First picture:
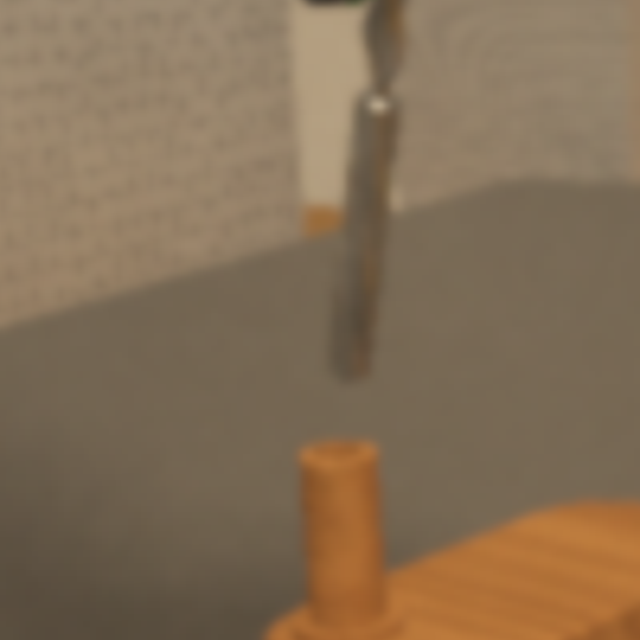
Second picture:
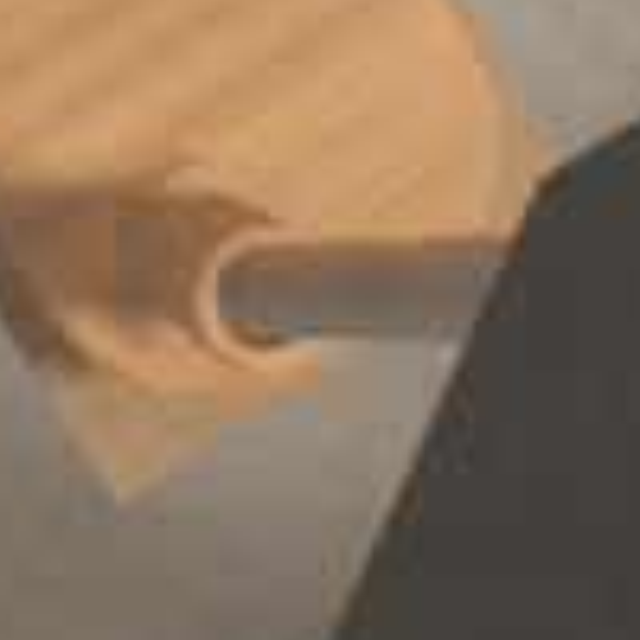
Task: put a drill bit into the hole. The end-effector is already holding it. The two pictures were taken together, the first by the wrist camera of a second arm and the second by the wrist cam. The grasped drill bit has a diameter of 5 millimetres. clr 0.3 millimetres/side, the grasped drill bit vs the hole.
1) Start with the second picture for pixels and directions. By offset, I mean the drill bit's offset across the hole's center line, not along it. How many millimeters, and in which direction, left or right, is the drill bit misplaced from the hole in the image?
2 mm, left
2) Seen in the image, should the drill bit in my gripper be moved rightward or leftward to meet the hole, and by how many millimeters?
Rightward, 2 mm
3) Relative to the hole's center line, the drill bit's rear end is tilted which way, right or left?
Right
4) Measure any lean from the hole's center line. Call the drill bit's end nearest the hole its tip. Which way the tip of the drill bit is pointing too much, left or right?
It points too much to the left.
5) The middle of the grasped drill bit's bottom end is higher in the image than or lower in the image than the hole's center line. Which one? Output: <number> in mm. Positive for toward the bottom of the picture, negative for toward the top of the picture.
-2
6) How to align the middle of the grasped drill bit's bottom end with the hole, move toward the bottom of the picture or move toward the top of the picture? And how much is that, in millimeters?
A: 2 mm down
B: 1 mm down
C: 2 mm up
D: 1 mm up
A
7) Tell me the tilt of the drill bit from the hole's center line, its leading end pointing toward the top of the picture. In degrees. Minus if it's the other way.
-6
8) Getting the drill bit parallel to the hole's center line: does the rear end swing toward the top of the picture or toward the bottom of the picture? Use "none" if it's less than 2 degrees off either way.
Down
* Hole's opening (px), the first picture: (338,450)
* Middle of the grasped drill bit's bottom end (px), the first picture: (347,372)
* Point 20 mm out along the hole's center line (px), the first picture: (326,274)
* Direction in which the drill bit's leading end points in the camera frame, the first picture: [-0.18, 0.91, 0.38]
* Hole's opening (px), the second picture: (269,302)
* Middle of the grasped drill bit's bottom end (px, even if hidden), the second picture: (253,288)
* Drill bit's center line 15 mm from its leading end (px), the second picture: (386,290)
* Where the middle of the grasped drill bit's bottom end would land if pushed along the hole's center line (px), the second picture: (227,269)
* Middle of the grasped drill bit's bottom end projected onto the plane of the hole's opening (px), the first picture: (352,442)
